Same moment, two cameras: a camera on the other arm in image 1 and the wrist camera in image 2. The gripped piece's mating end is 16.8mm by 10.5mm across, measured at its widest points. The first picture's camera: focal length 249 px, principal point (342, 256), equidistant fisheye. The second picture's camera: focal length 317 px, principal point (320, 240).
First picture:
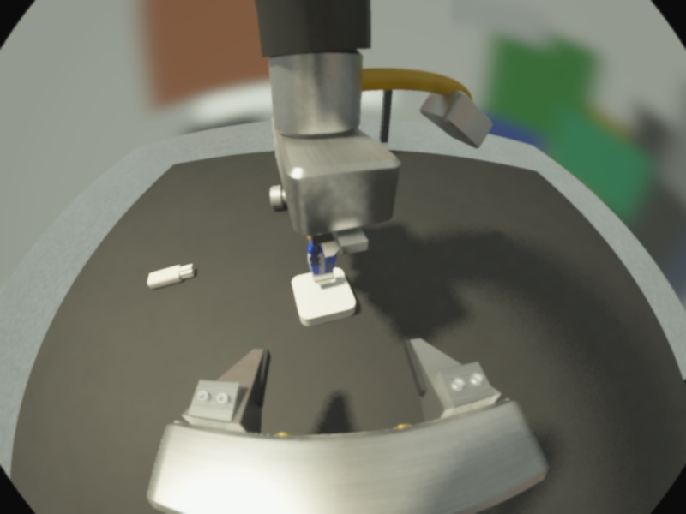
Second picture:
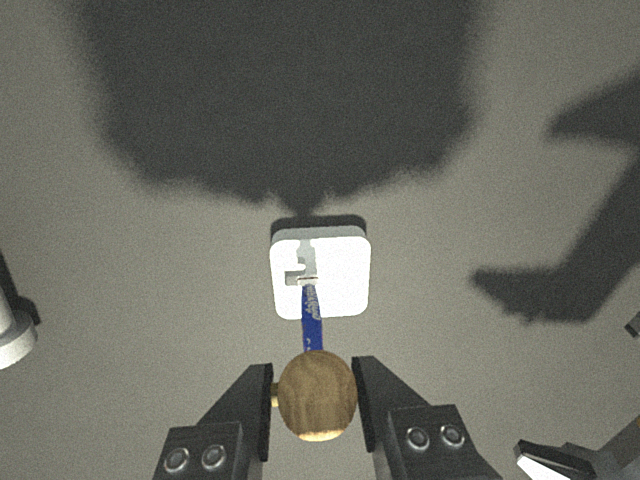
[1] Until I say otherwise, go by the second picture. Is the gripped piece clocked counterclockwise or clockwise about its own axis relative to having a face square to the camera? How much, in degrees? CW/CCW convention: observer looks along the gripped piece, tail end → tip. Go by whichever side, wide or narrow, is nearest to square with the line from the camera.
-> 1.3° clockwise

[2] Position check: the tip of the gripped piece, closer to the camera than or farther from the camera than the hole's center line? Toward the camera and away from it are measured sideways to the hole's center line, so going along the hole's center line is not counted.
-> Farther

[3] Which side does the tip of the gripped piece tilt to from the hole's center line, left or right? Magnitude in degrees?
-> 0.8° left

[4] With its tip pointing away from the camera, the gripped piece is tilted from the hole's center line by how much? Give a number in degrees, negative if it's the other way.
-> 1.5

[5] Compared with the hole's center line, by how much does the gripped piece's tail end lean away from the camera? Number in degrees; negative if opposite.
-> -1.5
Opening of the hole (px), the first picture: (325, 278)
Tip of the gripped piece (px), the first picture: (322, 280)
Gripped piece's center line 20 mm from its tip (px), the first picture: (322, 263)
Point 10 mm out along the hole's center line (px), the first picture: (325, 271)
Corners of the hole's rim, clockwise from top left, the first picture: (314, 276), (333, 272), (336, 280), (317, 285)
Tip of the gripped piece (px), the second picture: (308, 285)
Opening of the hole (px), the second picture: (294, 272)
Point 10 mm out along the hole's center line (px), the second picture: (294, 284)
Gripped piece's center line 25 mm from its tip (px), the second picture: (311, 322)
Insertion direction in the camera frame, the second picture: [-0.07, -0.48, 0.87]
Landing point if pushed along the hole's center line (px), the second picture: (307, 277)
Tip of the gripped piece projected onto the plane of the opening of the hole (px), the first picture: (323, 284)
